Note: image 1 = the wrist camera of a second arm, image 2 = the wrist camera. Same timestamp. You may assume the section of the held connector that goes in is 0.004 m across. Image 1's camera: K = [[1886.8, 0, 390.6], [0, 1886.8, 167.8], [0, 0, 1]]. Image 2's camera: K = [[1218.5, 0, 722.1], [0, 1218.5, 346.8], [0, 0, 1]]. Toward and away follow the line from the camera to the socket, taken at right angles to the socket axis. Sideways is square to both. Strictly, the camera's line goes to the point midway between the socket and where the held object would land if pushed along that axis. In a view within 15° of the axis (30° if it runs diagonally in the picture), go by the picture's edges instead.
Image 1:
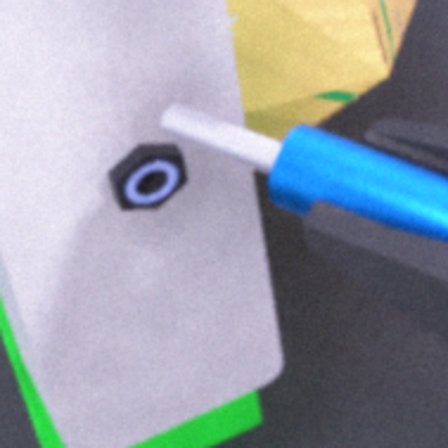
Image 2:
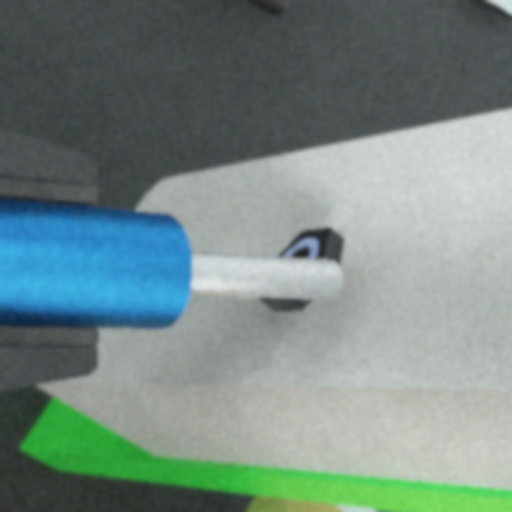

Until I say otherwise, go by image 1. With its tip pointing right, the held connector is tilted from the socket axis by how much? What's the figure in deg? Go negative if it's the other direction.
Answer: -33
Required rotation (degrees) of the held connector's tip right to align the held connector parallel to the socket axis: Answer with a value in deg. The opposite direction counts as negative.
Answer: 33
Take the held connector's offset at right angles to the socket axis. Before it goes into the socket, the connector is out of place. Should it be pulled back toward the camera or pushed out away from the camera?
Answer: Pushed out
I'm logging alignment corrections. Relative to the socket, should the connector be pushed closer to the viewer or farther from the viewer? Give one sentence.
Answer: It should be pushed farther from the viewer.
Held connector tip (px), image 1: [167, 117]
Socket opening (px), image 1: [151, 182]
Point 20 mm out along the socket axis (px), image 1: [216, 293]
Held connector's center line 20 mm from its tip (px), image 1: [306, 170]
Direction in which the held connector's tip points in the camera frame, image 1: [-0.87, -0.33, 0.37]
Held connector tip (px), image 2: [335, 280]
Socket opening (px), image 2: [294, 263]
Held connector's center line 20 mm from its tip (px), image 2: [139, 270]
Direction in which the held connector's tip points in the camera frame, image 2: [0.60, 0.00, 0.80]
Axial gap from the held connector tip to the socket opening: 0.9 mm
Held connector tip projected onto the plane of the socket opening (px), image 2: [341, 285]
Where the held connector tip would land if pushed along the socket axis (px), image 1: [164, 112]
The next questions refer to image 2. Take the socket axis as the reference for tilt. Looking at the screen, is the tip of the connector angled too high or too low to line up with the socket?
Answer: Too high
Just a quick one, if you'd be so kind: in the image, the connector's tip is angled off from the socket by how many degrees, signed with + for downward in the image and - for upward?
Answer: -29°
